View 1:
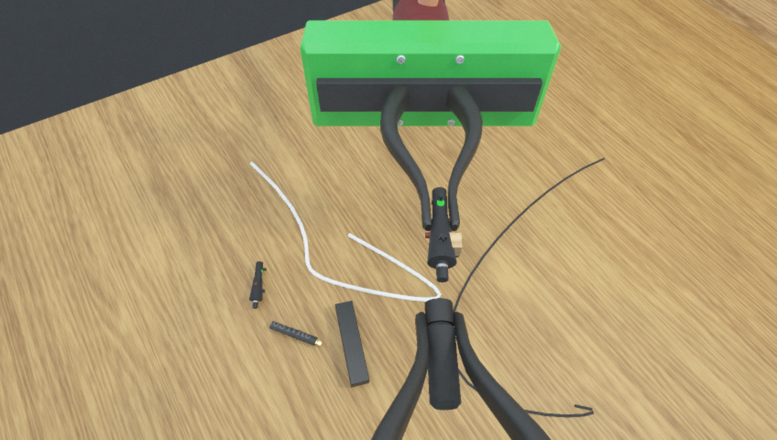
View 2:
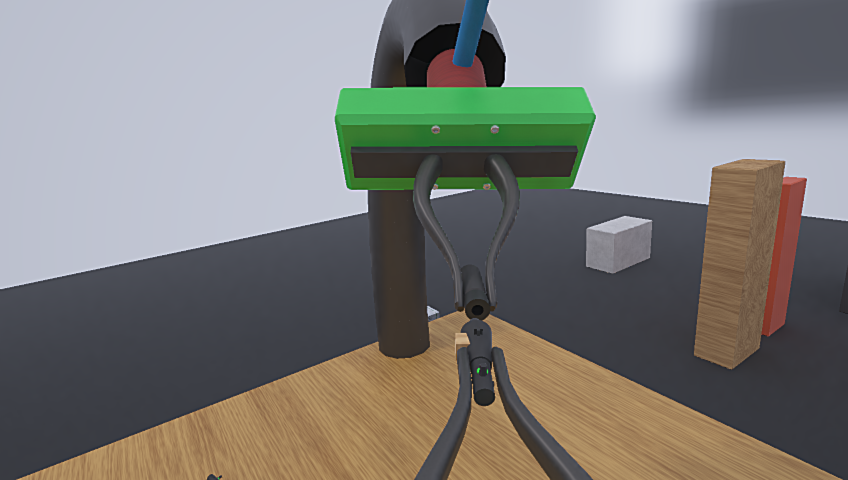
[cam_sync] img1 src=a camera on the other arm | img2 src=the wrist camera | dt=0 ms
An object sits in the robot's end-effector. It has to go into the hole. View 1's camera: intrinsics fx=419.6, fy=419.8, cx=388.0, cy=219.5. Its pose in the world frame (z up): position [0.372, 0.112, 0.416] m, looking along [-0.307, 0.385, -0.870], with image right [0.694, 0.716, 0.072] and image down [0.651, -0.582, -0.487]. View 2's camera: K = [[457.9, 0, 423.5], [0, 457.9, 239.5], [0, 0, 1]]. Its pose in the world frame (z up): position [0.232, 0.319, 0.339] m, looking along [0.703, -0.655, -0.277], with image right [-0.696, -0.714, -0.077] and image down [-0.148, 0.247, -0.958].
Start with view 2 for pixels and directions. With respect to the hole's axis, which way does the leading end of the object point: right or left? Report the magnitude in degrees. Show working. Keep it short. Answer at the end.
Leading end at x=474, y=323
30 mm back along its center line: x=480, y=365
If it were straight, that would be at x=483, y=365
The difference has a component of 3.0 px left
At about 2.71 px/mm, that's 3.0 / 2.71 = 1.1 mm
Its rear end leans asin(1.1 / 30) = 2° that way, so its leading end points right
So: Right, 2 degrees

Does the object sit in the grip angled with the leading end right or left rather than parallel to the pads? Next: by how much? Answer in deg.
Right, 2 degrees
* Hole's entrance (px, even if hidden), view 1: x=438, y=303
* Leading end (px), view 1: x=442, y=280
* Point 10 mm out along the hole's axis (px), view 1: x=436, y=281
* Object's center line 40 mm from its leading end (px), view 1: x=439, y=204
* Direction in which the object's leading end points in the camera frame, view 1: [-0.04, 0.83, -0.55]
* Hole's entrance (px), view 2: x=477, y=310
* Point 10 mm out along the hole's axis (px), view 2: x=480, y=321
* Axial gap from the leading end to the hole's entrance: 10.8 mm
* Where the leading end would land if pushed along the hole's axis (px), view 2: x=472, y=310
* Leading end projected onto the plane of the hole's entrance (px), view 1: x=444, y=303
